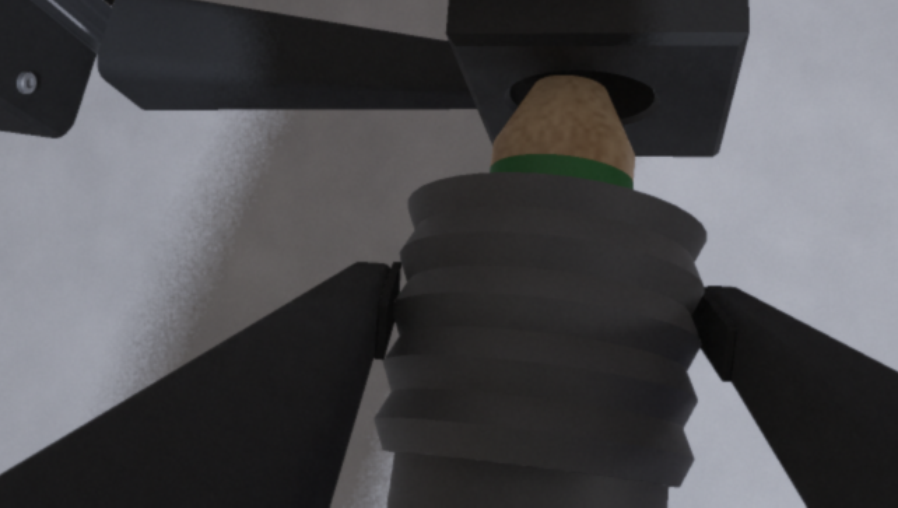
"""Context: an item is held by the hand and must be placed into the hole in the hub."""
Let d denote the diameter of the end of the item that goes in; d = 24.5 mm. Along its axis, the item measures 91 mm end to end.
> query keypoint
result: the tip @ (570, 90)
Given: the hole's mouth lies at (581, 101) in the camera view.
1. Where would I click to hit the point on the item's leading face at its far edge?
(570, 104)
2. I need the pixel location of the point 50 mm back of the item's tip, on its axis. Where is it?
(540, 377)
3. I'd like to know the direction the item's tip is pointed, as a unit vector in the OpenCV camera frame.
[0.12, -0.95, 0.30]
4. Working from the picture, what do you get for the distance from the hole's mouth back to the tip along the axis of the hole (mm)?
1.5 mm
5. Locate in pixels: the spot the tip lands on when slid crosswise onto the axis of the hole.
(581, 109)
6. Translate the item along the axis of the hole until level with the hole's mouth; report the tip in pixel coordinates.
(570, 82)
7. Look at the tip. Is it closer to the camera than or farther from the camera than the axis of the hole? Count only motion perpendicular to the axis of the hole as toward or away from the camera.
closer
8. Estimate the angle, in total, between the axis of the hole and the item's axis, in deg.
3.5 degrees
